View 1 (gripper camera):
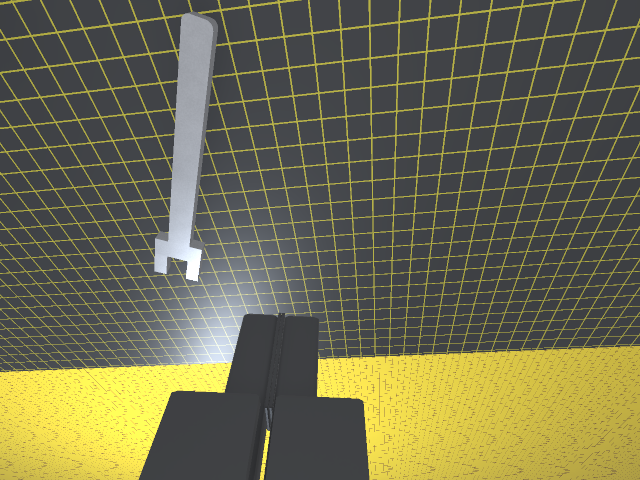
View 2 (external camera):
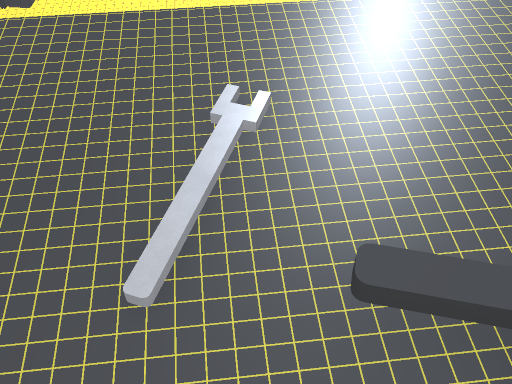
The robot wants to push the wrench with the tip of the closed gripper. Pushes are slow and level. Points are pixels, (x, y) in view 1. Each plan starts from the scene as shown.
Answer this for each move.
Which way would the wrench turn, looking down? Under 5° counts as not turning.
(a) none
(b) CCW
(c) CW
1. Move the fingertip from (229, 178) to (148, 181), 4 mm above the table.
b
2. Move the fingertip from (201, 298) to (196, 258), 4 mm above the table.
a
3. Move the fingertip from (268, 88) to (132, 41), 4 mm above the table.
b
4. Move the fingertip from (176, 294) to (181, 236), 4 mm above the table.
a
